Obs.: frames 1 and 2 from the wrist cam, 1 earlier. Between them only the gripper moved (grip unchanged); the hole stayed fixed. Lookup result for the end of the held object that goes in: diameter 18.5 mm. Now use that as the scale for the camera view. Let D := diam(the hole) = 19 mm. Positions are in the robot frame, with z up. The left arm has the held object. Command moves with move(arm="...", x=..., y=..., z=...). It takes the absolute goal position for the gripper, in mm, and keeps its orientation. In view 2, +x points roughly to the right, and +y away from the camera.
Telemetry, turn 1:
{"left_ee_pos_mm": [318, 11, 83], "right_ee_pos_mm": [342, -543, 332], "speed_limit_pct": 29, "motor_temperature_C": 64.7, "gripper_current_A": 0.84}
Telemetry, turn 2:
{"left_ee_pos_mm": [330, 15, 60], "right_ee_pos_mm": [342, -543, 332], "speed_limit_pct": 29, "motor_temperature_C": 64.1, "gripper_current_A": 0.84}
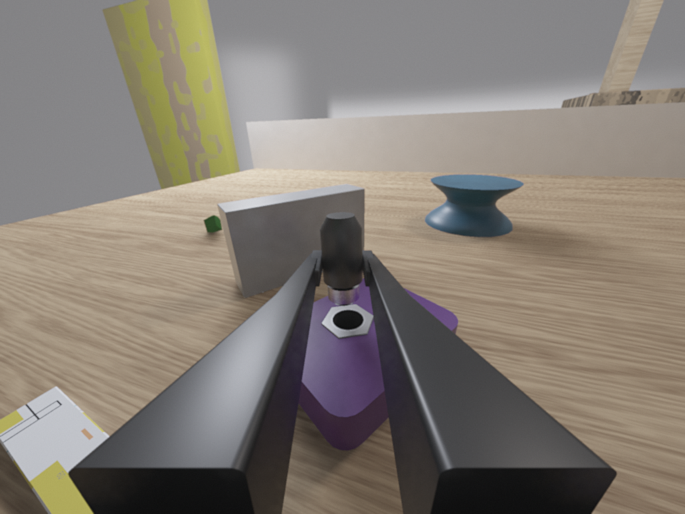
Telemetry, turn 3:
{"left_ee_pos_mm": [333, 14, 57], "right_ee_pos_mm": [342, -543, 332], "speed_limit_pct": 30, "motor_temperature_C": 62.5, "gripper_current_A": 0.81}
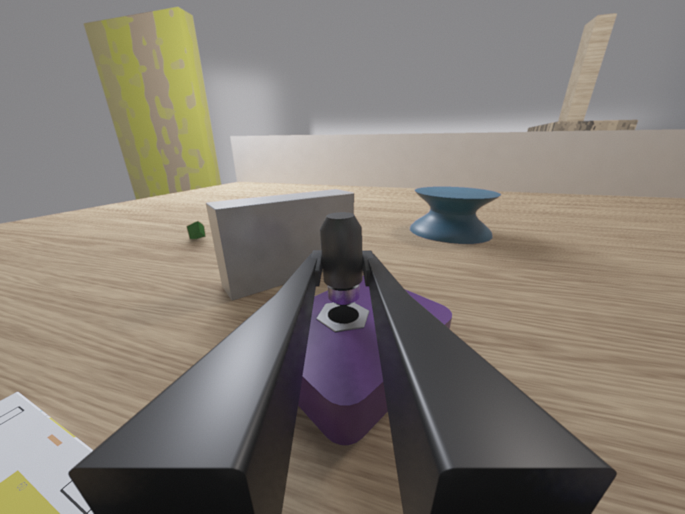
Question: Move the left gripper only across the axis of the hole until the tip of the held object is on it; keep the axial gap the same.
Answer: move(arm="left", x=333, y=11, z=57)
